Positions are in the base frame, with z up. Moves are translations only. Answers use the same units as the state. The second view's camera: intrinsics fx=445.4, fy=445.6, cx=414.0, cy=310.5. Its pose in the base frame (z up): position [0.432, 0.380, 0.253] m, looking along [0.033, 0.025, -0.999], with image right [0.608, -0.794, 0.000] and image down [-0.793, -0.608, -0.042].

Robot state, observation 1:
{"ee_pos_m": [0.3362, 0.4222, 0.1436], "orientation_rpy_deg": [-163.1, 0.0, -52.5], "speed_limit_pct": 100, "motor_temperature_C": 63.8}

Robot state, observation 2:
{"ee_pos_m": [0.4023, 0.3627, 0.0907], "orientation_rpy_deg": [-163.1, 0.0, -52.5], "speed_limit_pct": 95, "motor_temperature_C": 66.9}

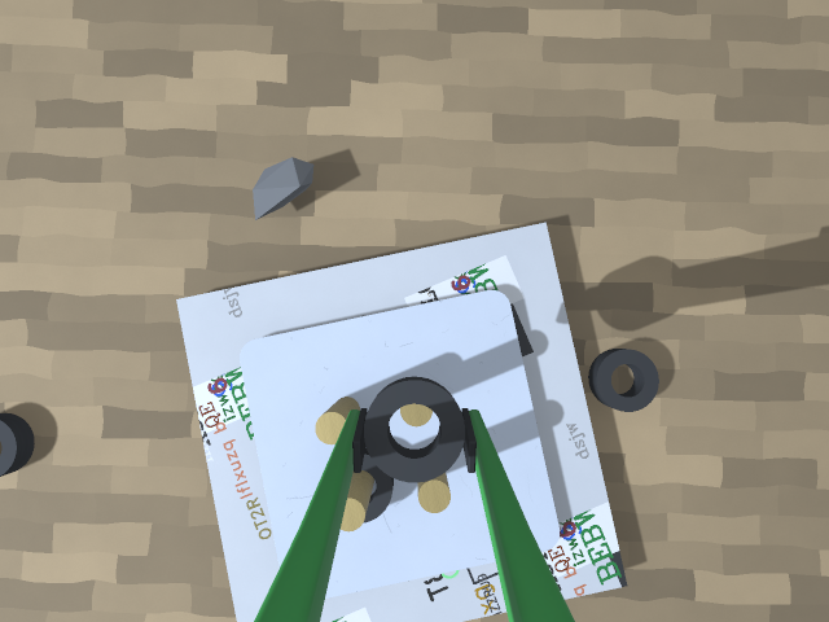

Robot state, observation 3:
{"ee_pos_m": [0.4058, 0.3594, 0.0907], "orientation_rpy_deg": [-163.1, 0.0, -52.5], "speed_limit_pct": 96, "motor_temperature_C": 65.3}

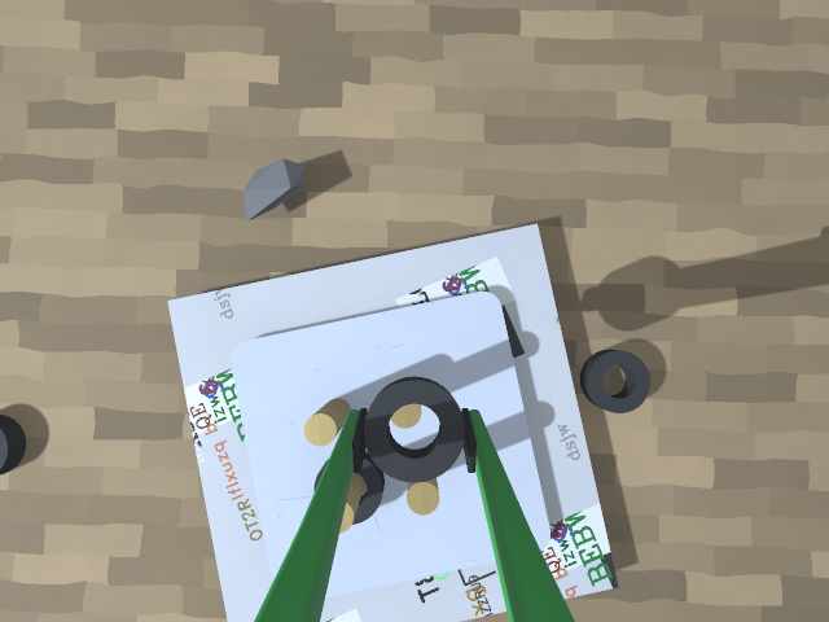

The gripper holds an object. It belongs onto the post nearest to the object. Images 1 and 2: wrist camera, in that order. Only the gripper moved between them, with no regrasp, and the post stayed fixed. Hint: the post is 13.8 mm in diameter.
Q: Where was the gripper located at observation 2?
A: [0.4023, 0.3627, 0.0907]

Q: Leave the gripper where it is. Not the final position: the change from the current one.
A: [0.0000, 0.0000, 0.0000]
